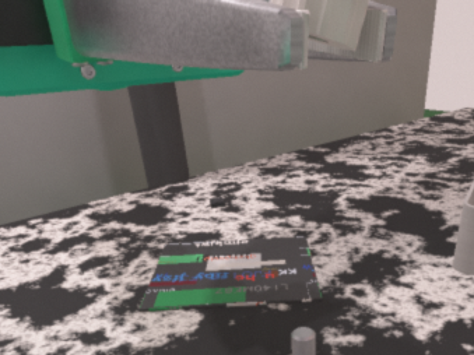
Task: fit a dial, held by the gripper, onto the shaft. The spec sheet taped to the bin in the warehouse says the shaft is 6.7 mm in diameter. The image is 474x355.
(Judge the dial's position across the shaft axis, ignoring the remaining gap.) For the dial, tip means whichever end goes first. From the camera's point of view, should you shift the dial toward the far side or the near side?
The near side
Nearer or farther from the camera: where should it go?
nearer
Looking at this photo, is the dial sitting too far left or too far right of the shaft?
It's sitting too far right.
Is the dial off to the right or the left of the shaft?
It's off to the right.
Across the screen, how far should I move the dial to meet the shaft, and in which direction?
3.0 mm to the left
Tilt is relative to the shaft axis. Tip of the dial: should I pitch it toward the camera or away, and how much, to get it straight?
Away, 5.2°
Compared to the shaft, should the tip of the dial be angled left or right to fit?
Right.
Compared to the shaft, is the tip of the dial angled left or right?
Left.
